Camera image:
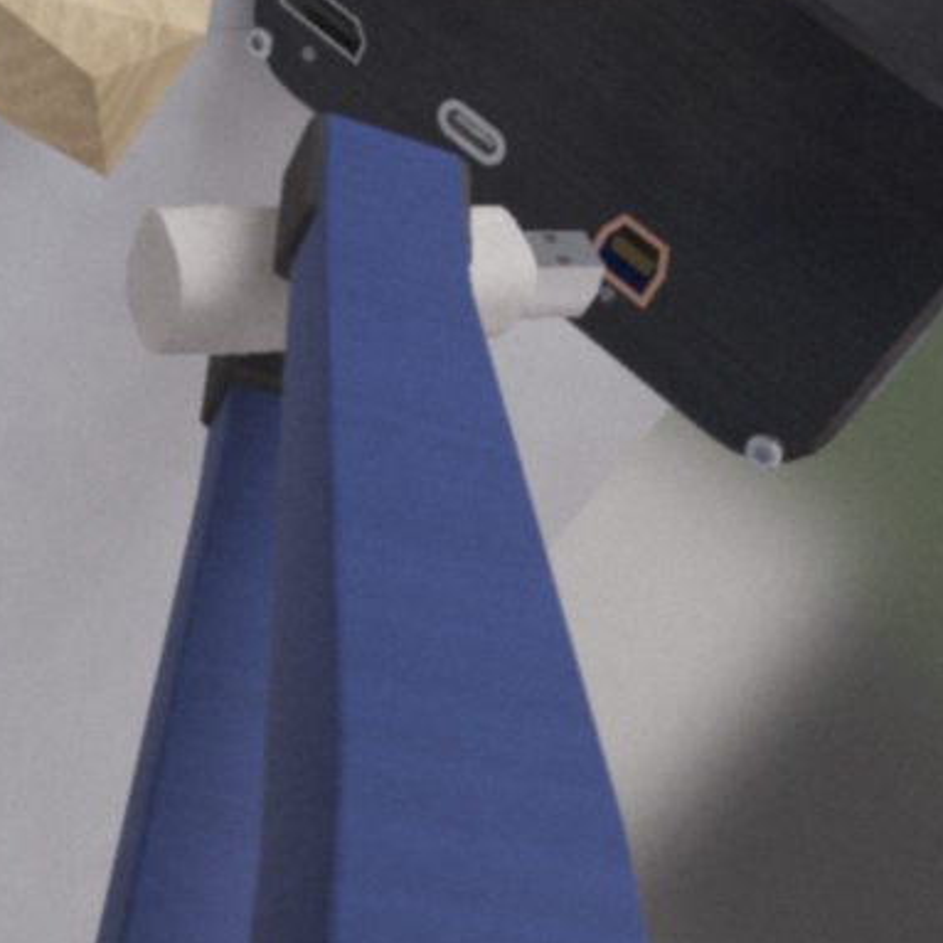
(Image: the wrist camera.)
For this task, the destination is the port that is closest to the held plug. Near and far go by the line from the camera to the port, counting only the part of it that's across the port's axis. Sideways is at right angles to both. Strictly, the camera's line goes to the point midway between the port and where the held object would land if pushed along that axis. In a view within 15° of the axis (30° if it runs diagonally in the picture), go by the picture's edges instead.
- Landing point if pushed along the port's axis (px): [652, 219]
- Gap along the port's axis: 18.7 mm
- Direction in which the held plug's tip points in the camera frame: [0.84, -0.02, 0.54]
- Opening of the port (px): [629, 257]
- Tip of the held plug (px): [581, 269]

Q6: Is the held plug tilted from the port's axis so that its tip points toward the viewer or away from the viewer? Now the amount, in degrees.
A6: 9.2° toward

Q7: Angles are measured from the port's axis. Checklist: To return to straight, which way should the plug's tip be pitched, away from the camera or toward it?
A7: The tip should be pitched 9.2° away from the camera.

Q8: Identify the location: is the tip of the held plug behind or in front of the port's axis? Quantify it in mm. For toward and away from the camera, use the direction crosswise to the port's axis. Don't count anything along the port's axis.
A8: 6.2 mm in front

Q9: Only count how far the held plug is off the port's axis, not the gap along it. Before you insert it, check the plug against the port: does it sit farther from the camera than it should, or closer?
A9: Closer
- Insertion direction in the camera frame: [0.56, -0.34, 0.75]
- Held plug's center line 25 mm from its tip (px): [400, 274]

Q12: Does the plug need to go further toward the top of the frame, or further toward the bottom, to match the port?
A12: Further toward the bottom
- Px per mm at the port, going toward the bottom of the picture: 7.8
